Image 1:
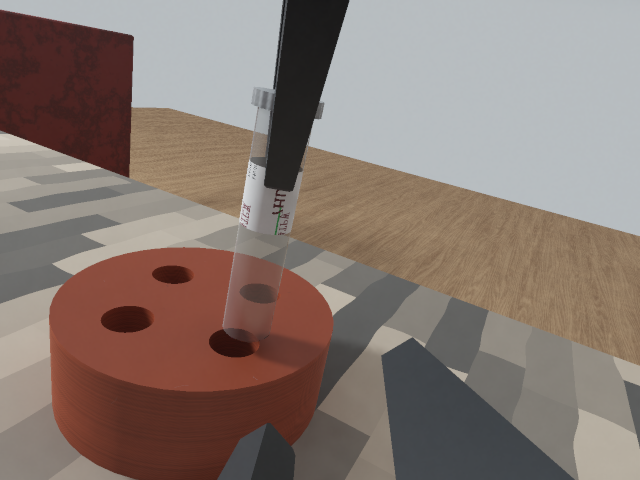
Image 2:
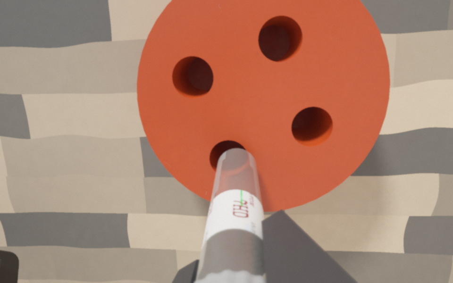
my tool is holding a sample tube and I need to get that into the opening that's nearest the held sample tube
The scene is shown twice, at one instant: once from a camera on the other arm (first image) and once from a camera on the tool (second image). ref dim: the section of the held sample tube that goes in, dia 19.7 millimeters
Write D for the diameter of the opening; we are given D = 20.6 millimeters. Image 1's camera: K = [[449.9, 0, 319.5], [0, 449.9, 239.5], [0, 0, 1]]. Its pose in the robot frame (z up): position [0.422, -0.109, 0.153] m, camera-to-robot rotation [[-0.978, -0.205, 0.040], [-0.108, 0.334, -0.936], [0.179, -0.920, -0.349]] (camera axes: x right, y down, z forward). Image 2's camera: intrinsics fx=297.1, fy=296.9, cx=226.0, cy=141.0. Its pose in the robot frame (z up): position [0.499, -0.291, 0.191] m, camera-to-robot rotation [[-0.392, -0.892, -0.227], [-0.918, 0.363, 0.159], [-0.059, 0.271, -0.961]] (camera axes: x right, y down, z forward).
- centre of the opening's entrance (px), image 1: [234, 342]
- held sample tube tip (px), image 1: [246, 329]
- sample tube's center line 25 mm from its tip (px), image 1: [256, 275]
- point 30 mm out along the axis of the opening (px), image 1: [243, 277]
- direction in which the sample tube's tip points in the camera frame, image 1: [-0.21, 0.92, 0.34]
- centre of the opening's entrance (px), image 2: [228, 158]
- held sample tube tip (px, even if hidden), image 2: [236, 165]
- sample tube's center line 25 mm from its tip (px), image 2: [236, 187]
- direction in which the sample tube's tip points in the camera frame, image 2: [0.04, -0.30, 0.95]
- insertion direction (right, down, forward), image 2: [0.06, -0.27, 0.96]
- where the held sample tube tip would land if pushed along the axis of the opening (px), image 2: [237, 162]
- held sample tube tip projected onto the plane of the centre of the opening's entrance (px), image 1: [244, 339]
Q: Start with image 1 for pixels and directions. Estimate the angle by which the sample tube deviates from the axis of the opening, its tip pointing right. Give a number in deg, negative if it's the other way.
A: -2
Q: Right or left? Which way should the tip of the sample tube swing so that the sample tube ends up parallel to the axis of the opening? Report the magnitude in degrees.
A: 2 degrees right
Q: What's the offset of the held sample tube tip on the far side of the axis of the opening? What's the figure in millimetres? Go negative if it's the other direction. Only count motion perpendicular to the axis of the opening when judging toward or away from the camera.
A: 3
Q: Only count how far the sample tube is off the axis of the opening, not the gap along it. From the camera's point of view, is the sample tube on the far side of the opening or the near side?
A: The far side
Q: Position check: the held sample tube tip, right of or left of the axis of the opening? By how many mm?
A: 4 mm right
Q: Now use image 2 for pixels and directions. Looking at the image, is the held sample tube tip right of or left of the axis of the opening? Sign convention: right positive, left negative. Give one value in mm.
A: 5
